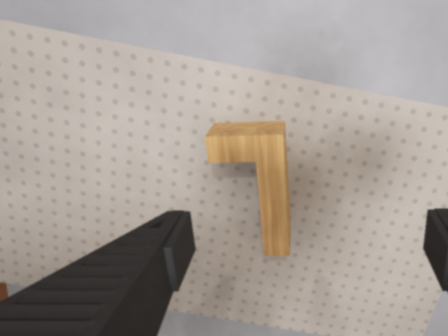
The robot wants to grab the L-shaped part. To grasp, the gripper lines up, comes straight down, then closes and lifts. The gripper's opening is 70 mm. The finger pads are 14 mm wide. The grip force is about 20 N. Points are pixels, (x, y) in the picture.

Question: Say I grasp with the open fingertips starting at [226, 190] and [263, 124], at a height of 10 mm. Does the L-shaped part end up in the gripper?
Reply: No
